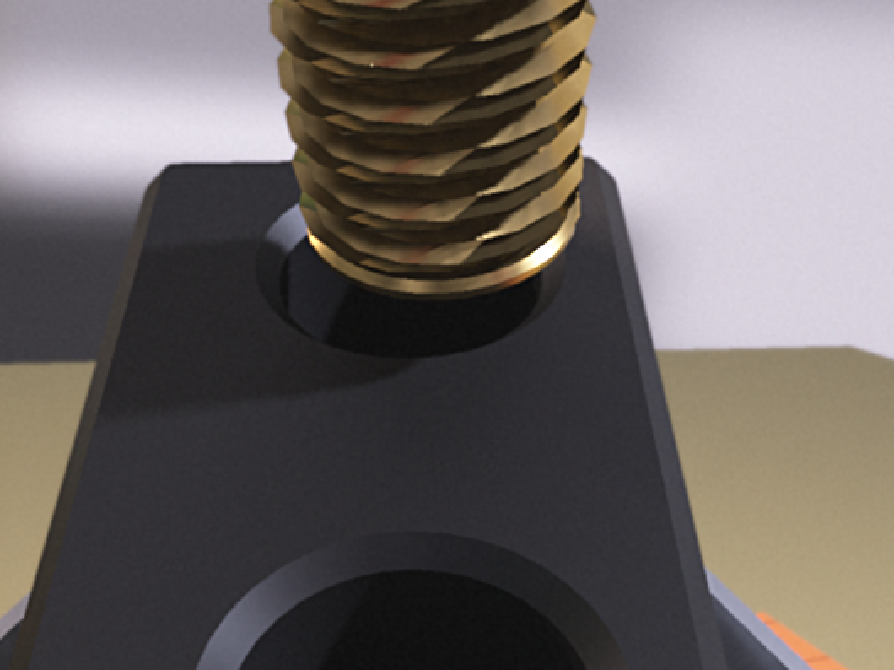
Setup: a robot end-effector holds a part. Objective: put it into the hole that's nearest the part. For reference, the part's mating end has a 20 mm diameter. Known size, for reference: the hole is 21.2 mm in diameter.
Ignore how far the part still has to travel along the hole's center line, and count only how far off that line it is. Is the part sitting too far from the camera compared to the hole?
No

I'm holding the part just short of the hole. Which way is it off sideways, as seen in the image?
Right.

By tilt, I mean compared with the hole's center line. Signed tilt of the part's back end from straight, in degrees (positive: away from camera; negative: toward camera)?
-2°

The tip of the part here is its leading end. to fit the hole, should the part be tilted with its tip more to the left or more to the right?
left
